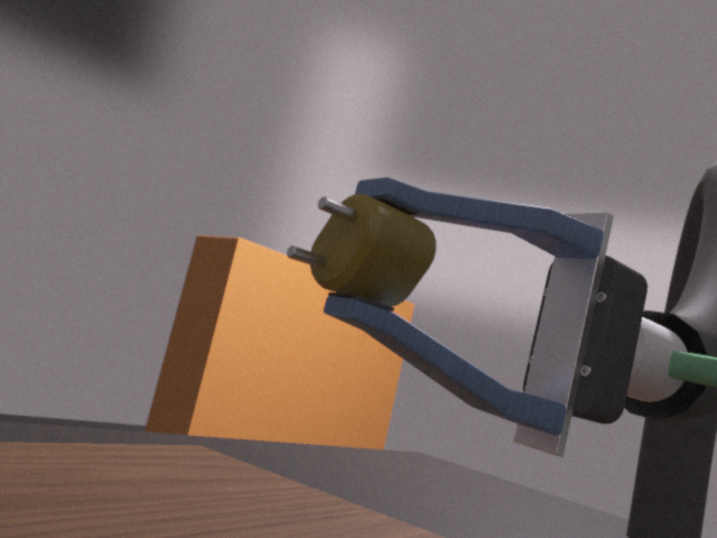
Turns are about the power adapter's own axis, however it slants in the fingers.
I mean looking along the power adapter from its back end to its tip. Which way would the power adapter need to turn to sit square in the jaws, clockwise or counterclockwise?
Clockwise
